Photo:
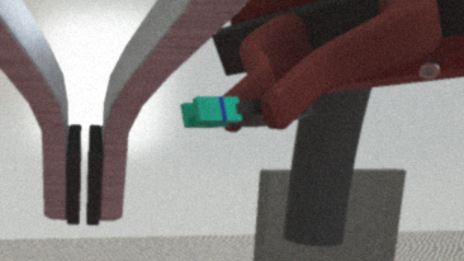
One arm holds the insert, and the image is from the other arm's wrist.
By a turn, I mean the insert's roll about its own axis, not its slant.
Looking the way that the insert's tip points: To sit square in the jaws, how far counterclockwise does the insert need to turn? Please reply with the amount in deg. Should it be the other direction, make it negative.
14
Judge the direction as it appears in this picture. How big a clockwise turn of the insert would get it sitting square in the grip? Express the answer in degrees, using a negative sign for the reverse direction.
14
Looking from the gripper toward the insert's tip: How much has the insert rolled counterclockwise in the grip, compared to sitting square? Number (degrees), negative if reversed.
-14
